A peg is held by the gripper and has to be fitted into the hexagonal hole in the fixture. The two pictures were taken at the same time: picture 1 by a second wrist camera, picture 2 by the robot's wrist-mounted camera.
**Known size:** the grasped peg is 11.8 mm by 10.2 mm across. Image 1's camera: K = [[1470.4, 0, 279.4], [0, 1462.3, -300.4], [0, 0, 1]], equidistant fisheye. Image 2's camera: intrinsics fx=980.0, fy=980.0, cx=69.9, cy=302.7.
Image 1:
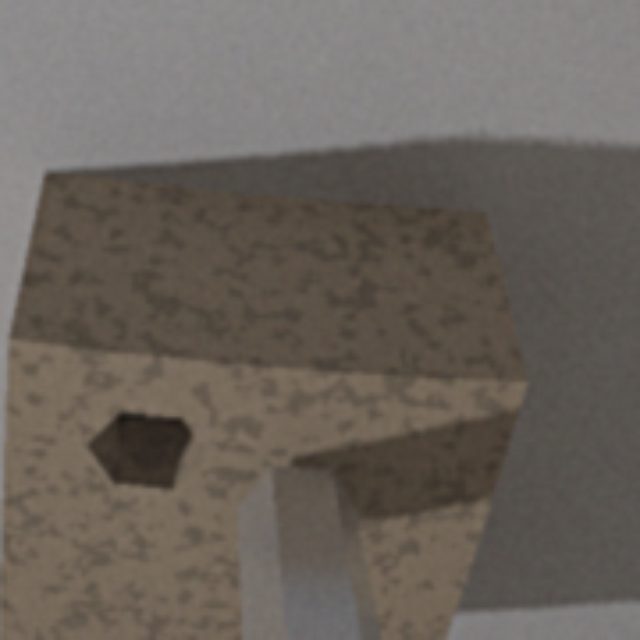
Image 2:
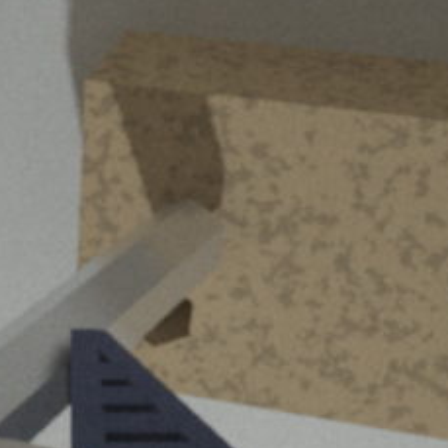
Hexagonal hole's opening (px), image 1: (147, 451)
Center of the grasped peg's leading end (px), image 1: (297, 511)
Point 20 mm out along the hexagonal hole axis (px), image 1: (136, 603)
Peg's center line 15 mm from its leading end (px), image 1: (306, 589)
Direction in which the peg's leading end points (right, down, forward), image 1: [-0.04, 0.04, 1.00]
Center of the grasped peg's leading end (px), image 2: (190, 236)
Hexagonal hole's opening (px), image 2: (157, 313)
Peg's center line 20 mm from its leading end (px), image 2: (121, 294)
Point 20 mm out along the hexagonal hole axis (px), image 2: (132, 385)
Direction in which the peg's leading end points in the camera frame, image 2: [0.53, -0.42, 0.74]
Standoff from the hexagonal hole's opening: 2.8 mm
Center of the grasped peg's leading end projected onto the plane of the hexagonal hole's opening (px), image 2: (193, 228)
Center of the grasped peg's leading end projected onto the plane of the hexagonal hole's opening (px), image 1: (296, 491)
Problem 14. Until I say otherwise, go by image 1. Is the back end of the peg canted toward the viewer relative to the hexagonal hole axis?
Yes
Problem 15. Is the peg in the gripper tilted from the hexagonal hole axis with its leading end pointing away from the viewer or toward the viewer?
Away
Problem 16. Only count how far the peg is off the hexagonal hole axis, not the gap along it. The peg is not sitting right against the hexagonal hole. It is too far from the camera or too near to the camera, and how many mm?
Too far from the camera, by 5.4 mm.
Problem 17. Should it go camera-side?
Yes.
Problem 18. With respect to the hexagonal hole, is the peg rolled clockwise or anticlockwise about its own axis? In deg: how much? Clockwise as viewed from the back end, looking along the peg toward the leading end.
2° anticlockwise
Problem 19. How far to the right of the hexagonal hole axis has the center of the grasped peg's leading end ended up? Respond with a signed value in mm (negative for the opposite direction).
14.7
